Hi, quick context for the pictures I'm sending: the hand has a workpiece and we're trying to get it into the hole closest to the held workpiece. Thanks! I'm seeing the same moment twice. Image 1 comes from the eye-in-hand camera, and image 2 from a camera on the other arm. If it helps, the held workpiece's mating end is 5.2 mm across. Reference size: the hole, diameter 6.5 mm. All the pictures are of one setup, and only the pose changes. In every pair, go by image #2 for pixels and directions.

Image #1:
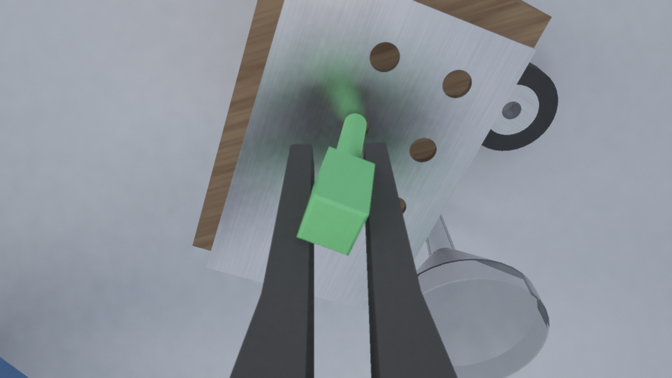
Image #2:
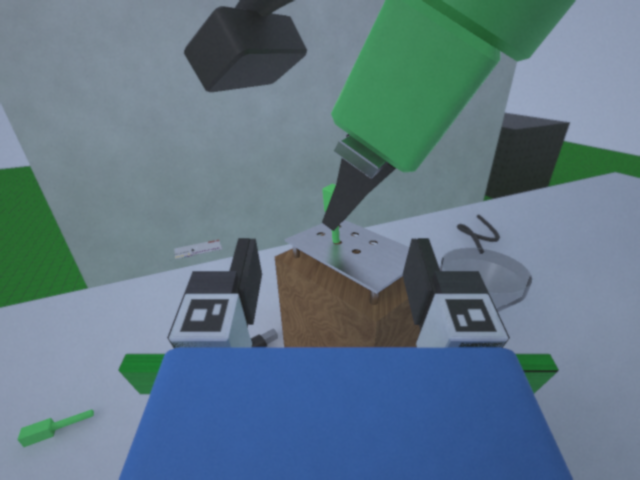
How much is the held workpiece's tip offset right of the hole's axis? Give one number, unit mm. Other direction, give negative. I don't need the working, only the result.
-1.1

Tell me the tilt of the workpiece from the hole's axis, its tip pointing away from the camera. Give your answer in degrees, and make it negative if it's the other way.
7

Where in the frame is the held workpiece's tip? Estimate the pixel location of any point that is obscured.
(336, 241)

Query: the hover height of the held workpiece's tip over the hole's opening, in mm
0.4 mm

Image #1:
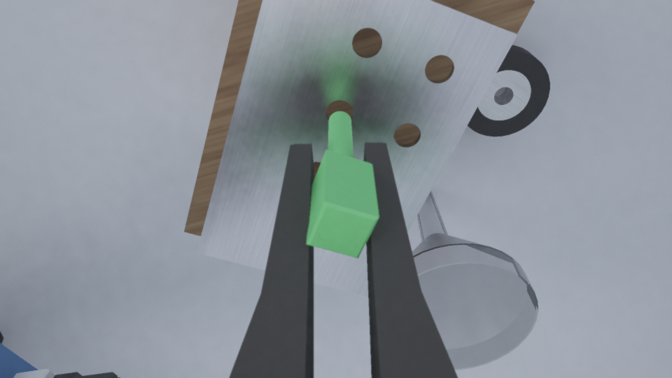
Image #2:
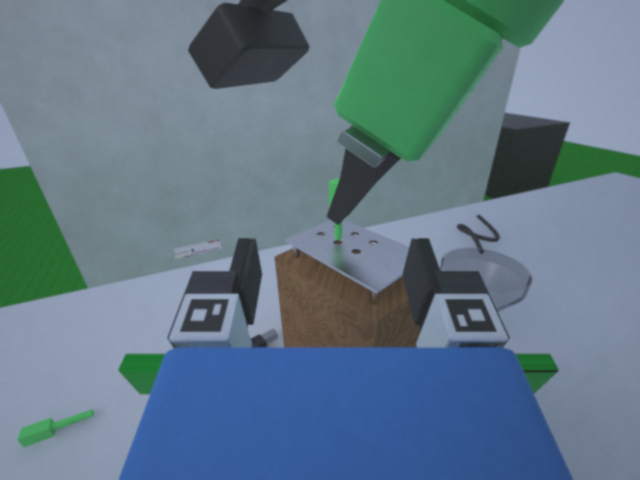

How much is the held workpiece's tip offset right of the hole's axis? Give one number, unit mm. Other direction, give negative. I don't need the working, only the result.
0.4

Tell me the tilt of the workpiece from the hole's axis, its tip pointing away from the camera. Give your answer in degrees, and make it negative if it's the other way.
0

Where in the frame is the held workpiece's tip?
(338, 238)

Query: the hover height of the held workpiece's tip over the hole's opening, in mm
3.2 mm

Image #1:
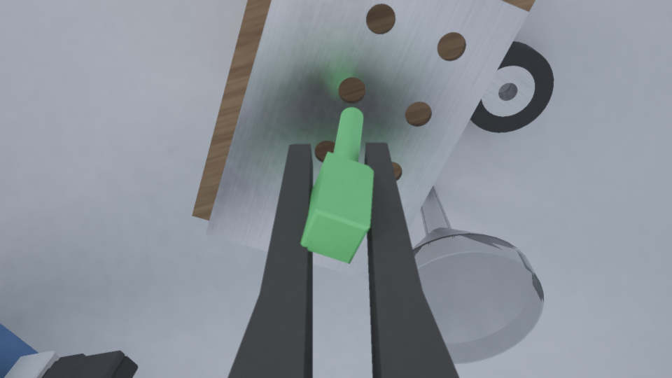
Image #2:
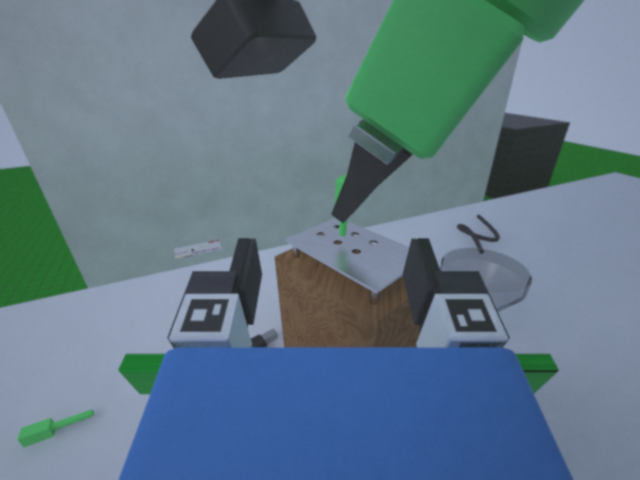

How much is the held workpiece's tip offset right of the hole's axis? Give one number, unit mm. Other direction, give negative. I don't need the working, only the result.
3.2

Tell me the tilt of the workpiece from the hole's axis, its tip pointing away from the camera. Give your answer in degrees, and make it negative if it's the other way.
8

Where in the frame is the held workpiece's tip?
(342, 234)

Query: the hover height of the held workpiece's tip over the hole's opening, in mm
7.0 mm
